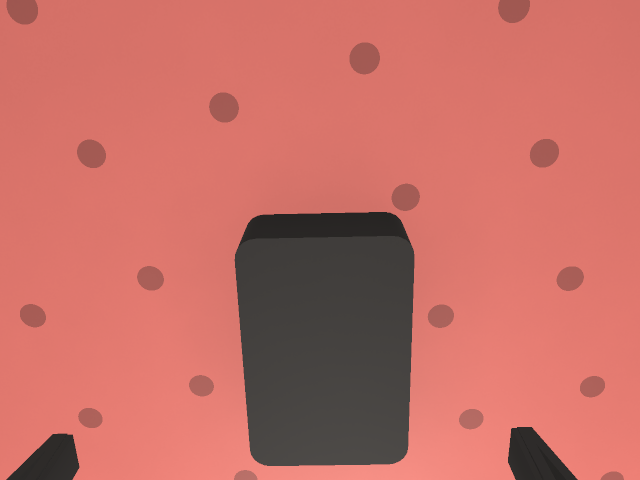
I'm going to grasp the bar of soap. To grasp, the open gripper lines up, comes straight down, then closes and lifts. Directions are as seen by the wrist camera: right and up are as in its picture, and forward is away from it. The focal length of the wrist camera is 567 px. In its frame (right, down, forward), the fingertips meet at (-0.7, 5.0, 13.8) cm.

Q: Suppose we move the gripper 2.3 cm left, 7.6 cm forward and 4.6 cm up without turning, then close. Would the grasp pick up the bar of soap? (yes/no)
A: no

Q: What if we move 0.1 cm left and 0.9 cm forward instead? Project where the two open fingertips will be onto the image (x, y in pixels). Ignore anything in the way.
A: (89, 436) and (494, 431)
